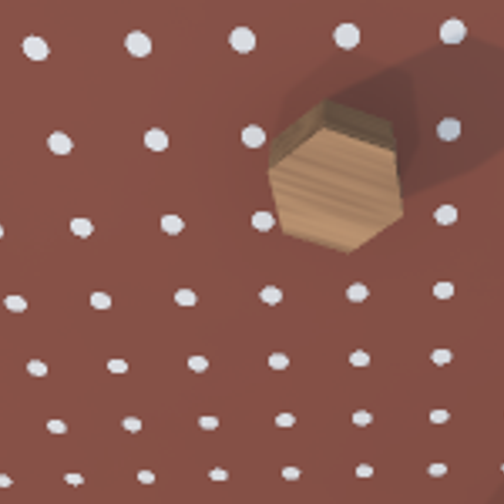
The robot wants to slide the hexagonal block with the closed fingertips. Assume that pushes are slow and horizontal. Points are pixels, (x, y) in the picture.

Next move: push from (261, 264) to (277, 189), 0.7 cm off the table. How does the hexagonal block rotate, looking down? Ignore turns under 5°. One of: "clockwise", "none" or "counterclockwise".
clockwise
